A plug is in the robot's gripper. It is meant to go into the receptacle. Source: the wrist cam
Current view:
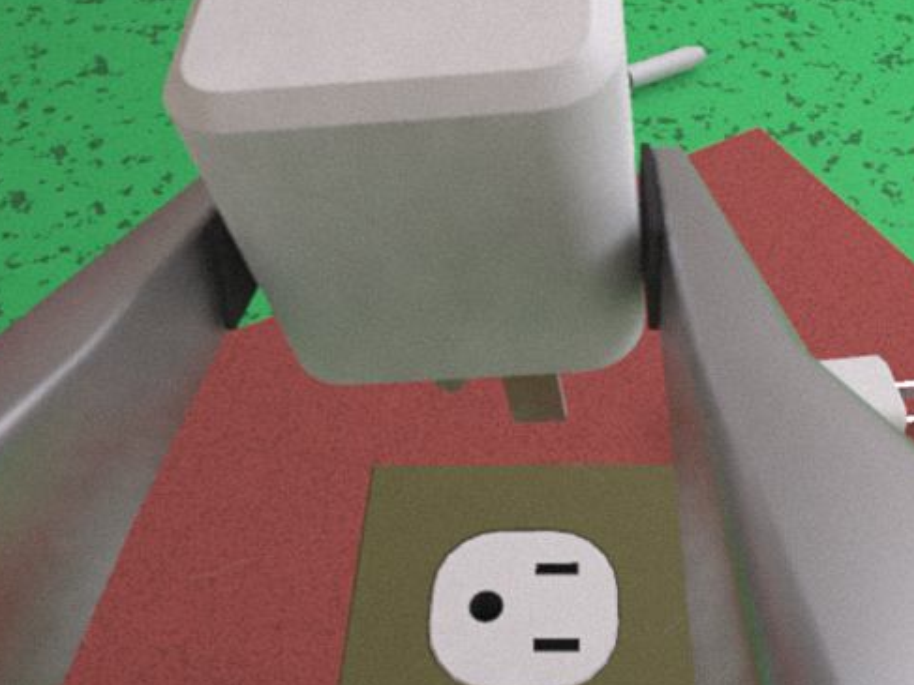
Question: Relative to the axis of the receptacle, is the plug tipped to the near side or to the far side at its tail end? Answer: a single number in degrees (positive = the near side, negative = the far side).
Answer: 7
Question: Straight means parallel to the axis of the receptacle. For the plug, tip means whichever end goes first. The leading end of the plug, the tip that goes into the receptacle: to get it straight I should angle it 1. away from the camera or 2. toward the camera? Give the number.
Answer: 2
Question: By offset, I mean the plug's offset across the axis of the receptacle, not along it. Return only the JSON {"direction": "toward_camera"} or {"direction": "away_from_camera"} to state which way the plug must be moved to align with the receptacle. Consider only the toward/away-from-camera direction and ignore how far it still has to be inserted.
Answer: {"direction": "toward_camera"}
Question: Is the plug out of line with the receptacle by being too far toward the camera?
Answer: No
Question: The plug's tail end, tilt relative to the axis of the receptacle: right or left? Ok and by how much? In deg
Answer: left, 6 degrees
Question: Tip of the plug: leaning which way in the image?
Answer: Right
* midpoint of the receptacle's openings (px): (524, 606)
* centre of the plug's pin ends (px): (500, 375)
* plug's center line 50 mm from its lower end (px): (417, 77)
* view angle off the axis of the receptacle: 28 degrees
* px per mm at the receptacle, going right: 6.4
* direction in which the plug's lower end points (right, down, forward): [0.09, 0.64, 0.76]
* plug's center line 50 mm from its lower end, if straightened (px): (473, 32)
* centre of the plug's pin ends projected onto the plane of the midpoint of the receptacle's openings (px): (517, 597)
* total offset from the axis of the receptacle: 2 mm
